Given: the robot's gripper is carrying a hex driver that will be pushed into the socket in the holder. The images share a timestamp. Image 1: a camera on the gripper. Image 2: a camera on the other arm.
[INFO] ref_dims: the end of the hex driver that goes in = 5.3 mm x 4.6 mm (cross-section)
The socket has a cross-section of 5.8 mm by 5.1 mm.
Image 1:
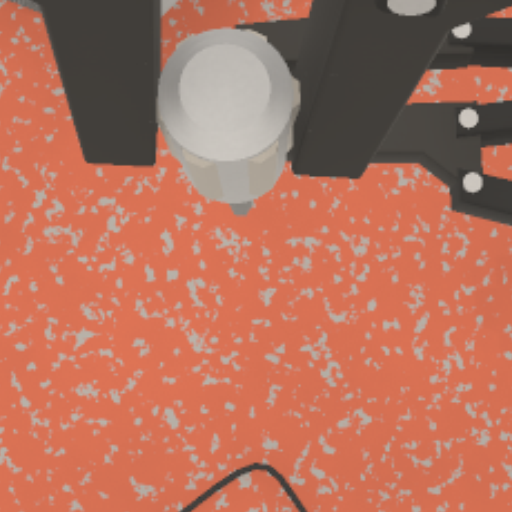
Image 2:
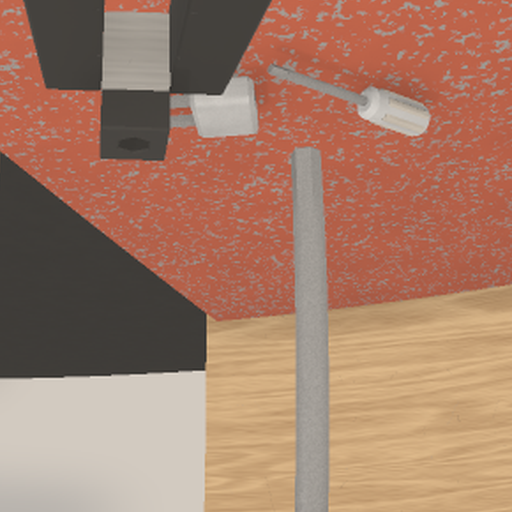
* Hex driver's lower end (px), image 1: [240, 205]
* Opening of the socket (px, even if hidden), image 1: [233, 76]
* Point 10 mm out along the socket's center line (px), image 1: [236, 65]
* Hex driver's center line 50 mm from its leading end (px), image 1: [235, 168]
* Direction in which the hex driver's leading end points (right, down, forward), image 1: [0.11, 0.15, 0.98]
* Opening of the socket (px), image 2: [133, 145]
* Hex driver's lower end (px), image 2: [305, 151]
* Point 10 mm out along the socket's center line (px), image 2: [132, 200]
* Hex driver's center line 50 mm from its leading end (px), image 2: [312, 446]
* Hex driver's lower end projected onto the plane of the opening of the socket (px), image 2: [305, 149]
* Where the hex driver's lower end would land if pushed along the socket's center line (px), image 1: [240, 205]
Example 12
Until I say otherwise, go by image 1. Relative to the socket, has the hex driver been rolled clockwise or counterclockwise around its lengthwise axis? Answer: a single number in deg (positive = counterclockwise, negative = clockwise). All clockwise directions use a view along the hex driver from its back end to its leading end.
-4.7
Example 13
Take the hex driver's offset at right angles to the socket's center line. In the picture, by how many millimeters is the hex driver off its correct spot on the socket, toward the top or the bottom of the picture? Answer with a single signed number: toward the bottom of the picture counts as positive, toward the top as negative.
+30 mm
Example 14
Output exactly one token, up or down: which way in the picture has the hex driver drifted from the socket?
down
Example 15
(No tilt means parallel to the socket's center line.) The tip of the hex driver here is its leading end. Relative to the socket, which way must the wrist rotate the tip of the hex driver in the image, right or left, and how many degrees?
Left, 4.7 degrees
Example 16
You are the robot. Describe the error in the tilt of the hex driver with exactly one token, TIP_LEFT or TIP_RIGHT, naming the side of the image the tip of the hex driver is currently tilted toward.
TIP_RIGHT
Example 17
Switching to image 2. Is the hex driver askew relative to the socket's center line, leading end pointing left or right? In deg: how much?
Right, 0.9 deg
